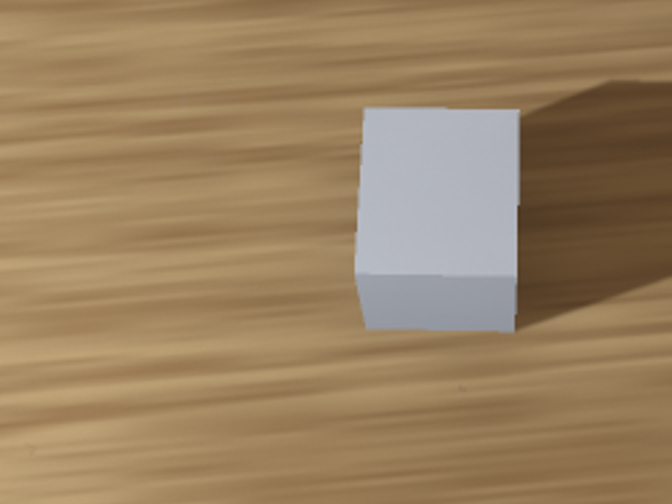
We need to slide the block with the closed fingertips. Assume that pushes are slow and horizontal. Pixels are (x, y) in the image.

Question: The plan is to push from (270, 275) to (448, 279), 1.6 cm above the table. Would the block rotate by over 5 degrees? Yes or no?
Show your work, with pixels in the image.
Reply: In the image, it goes mostly right.
The center of mass is at (440, 221). Projected to the push's height, it's at (441, 225).
The push's line passes below the center of mass.
Pushing right, below the center of mass, turns it counterclockwise.
Answer: Yes
